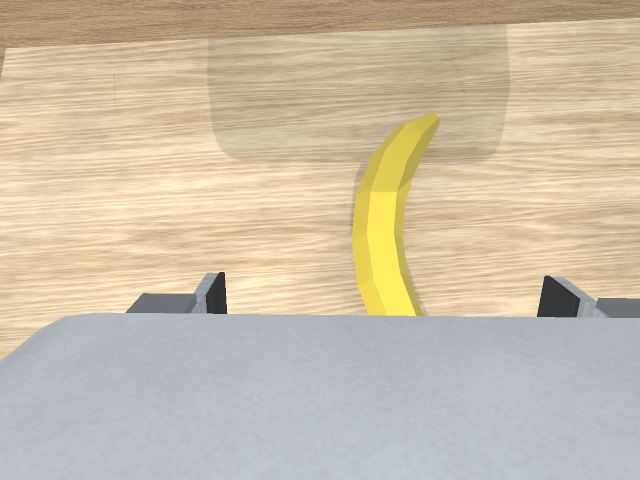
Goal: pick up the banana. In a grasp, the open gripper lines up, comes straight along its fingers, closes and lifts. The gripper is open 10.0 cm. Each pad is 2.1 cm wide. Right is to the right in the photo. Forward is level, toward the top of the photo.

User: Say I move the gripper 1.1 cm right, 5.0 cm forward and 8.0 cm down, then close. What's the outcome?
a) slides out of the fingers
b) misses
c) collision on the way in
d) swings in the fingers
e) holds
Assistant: e
